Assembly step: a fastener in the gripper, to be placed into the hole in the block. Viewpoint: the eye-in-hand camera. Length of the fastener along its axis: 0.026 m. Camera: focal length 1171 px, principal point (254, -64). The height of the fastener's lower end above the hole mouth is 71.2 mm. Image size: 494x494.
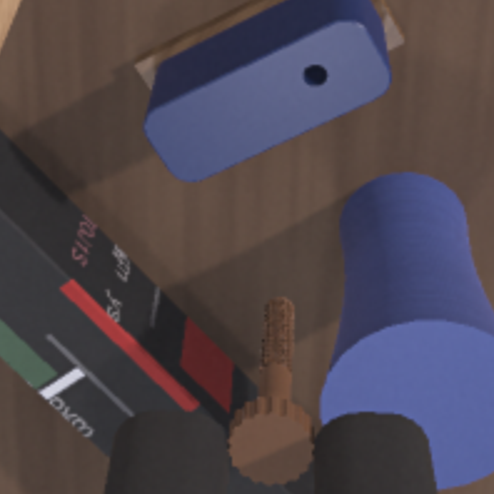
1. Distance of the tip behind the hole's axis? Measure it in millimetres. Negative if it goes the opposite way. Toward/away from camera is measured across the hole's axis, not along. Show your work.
Tip at (279, 309), hole at (315, 75)
Gap along the axis ≈ 71.2 mm
Pushed straight in, it lands at (285, 61)
Its miss has a component of 14.3 px toward the viewer
Scale that way ≈ 4.73 px/mm
Offset = 14.3 / 4.73 = 3.0 mm
So: -3.0

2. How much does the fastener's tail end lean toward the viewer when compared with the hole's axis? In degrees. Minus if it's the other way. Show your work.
If it were straight, the fastener would be seen about 39° from end-on
It's seen about 34° from end-on
Its tail end leans 39 - 34 = 5° toward the viewer, so its tip points away from the viewer
So: 5

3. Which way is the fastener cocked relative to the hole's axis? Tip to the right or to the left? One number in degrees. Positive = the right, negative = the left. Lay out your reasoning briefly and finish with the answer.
Tip at (279, 309)
20 mm back along its center line: (273, 410)
If it were straight, that would be at (276, 422)
The difference has a component of 3.4 px to the left
At about 8.65 px/mm, that's 3.4 / 8.65 = 0.4 mm
Its tail end leans asin(0.4 / 20) = 1° that way, so its tip points to the right
So: 1
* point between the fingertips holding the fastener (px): (271, 437)
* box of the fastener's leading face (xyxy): [264, 296, 294, 322]
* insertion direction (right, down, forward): [0.04, -0.36, 0.93]
